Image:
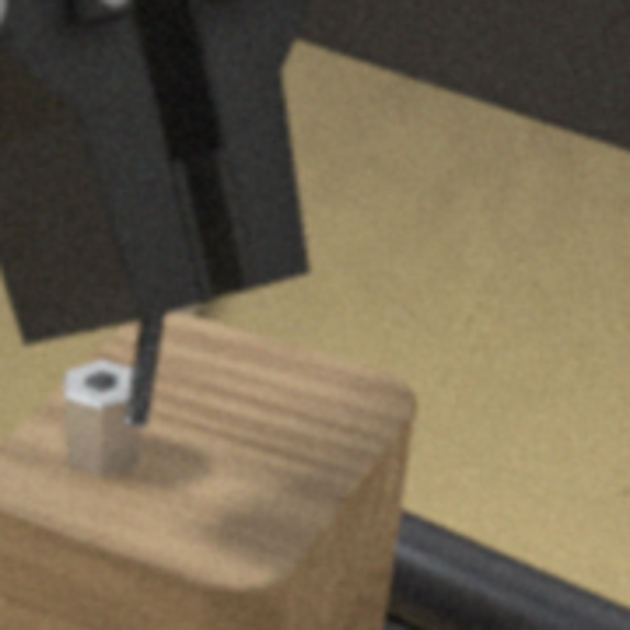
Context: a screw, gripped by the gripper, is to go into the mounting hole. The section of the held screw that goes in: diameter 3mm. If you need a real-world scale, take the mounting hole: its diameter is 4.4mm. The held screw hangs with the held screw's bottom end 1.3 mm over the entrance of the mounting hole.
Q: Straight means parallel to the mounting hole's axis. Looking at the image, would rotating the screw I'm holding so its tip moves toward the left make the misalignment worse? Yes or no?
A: Yes
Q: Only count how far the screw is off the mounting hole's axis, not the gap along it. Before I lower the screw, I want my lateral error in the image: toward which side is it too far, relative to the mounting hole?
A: The right.
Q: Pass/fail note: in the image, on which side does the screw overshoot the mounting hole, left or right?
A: Right
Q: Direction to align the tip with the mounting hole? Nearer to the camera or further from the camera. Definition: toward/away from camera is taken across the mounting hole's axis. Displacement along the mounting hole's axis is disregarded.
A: further
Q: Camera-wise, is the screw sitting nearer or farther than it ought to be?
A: nearer
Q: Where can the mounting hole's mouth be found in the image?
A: [102, 381]
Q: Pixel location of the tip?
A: [136, 422]
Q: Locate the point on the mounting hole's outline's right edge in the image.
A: [119, 381]
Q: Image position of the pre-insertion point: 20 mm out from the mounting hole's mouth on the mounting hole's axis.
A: [102, 235]
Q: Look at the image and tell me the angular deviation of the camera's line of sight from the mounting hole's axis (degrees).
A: 56°
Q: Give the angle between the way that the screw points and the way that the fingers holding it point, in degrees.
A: 34°
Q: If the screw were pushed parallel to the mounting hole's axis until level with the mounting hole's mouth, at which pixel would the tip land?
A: [136, 431]
